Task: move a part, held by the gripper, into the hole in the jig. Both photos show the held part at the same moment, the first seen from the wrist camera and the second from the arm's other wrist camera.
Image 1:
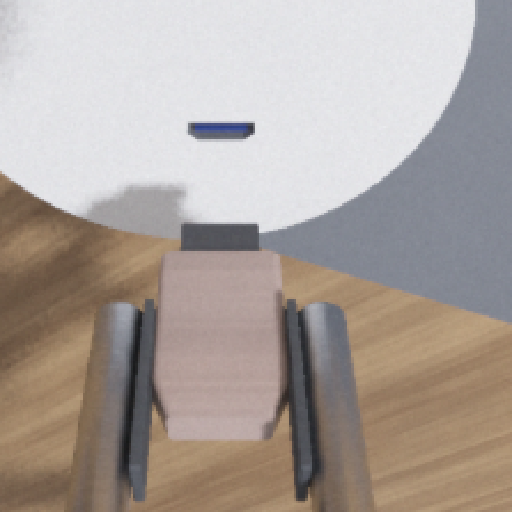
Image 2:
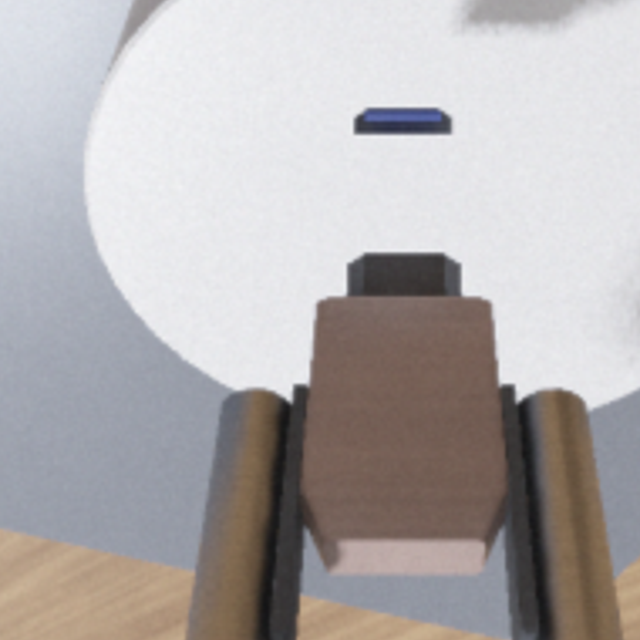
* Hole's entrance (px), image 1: (221, 131)
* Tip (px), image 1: (220, 229)
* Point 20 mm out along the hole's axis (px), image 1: (221, 194)
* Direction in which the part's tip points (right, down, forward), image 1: [0.00, -0.64, 0.77]
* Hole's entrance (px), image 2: (403, 120)
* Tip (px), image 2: (404, 264)
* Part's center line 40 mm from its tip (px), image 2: (404, 557)
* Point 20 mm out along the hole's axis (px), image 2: (403, 213)
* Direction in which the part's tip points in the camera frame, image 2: [0.00, -0.64, 0.77]
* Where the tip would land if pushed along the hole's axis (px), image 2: (404, 120)
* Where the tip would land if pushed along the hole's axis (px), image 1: (220, 131)
